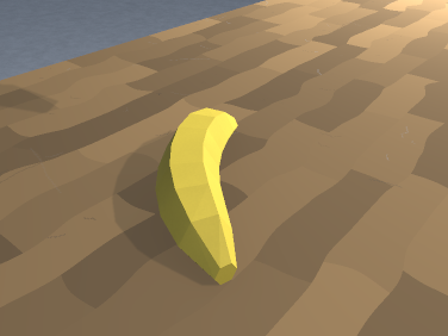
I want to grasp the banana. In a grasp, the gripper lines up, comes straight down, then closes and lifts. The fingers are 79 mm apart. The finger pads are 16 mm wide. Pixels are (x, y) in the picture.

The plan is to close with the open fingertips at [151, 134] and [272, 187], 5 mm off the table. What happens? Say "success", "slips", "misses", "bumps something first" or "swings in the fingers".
success
